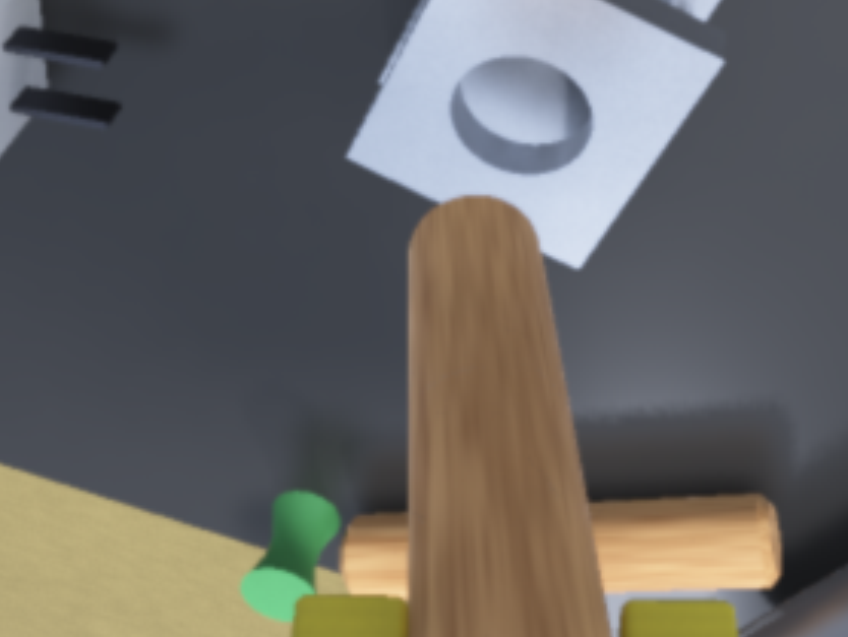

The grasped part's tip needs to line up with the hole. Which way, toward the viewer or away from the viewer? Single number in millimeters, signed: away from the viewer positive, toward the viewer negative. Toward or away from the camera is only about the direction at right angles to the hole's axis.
-0.4
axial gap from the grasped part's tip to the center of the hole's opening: 29.6 mm
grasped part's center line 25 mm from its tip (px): (483, 353)
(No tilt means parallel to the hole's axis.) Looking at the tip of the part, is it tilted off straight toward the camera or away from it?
Away
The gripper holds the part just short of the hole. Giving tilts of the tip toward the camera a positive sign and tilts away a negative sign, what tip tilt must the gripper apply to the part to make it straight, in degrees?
+15°
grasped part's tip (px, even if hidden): (474, 246)
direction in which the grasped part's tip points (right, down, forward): [-0.05, -0.30, 0.95]
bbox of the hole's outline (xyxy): [450, 56, 593, 174]
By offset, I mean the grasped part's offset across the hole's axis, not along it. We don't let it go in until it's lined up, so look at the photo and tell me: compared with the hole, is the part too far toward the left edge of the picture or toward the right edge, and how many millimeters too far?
Toward the left edge, 1.6 mm
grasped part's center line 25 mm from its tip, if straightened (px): (435, 389)
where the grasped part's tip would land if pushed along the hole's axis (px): (510, 116)
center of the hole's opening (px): (521, 116)
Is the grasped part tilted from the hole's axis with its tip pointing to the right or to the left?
left
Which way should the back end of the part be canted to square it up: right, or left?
It should be canted left.
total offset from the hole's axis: 1.6 mm
